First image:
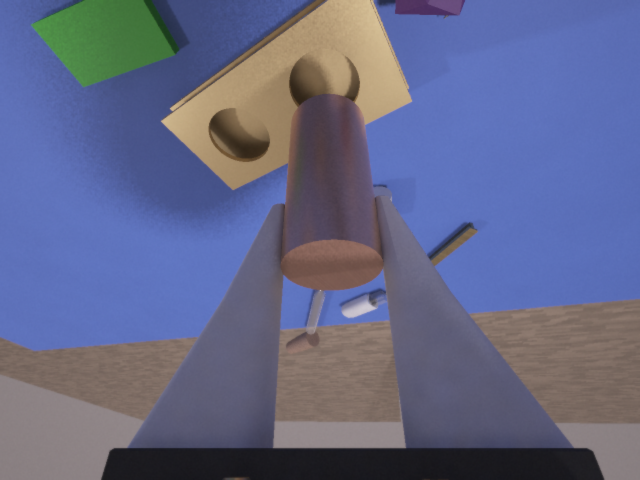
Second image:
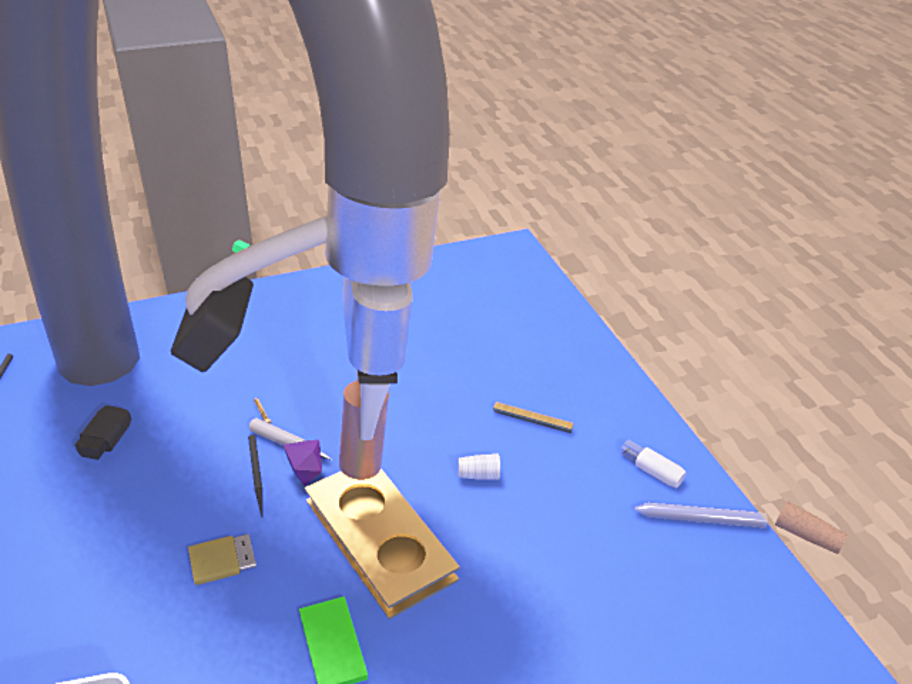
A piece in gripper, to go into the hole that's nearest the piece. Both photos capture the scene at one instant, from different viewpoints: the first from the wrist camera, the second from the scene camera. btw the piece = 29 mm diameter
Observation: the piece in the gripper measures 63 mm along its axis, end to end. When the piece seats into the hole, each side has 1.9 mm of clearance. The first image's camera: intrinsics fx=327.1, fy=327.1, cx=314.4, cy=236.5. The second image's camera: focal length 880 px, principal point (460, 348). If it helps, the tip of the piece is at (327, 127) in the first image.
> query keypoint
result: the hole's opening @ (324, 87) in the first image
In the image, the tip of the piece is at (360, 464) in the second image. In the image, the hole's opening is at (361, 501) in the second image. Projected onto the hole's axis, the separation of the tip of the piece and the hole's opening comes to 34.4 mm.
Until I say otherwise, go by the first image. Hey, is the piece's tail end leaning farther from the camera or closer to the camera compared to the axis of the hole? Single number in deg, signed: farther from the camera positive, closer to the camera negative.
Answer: 5

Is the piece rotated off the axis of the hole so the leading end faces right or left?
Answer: left
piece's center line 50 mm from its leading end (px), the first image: (330, 230)
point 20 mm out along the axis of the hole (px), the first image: (321, 109)
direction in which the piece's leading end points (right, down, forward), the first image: [0.00, -0.82, 0.57]
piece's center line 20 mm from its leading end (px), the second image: (362, 443)
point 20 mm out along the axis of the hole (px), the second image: (360, 482)
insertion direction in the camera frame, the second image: [-0.04, 0.76, 0.65]
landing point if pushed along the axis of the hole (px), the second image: (361, 497)
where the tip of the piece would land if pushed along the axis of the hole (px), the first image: (331, 86)

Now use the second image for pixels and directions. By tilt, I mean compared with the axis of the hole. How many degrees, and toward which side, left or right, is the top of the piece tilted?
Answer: 5 degrees, right

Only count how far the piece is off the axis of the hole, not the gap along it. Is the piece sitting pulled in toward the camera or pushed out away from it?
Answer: Pushed out away from the camera, 3.2 mm.
